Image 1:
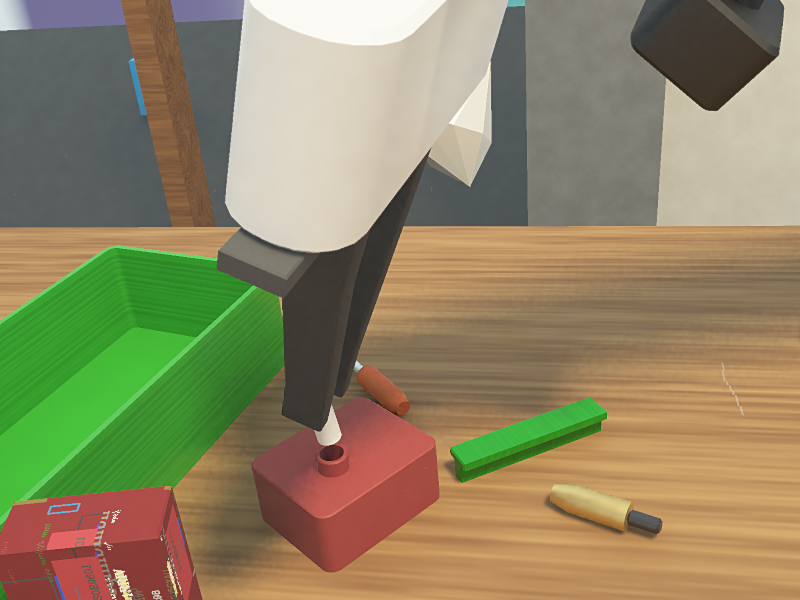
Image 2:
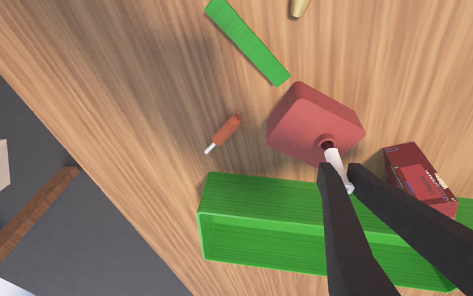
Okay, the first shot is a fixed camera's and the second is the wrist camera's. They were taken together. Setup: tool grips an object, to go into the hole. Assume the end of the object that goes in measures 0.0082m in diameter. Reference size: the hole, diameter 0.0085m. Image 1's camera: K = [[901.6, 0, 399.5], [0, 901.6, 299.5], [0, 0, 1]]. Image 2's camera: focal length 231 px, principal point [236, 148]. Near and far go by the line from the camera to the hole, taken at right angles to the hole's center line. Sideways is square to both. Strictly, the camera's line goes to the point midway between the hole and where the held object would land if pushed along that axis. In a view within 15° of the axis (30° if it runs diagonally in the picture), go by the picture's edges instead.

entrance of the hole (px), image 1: [331, 453]
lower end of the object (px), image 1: [329, 437]
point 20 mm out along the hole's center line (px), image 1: [324, 405]
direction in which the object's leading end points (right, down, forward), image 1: [0.21, 0.83, 0.52]
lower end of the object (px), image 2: [331, 152]
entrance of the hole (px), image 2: [327, 145]
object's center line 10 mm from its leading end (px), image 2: [335, 164]
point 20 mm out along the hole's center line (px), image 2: [333, 166]
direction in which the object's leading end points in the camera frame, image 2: [0.03, -0.73, 0.68]
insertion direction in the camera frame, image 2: [0.12, -0.65, 0.75]
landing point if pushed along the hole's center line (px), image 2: [328, 144]
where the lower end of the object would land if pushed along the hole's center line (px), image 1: [332, 454]
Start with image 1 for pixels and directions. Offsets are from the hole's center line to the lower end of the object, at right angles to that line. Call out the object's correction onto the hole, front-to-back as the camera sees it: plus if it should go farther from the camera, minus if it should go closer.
+1.1 mm
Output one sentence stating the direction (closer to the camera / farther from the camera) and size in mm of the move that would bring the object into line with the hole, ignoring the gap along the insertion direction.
Move it 1.1 mm farther from the camera.
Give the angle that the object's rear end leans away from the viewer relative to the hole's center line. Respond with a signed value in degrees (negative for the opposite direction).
-1
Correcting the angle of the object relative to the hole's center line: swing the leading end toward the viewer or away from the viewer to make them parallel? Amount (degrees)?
1 deg toward
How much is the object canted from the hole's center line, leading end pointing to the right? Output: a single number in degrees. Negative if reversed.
8
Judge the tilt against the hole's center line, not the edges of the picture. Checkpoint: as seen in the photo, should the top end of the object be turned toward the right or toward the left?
right
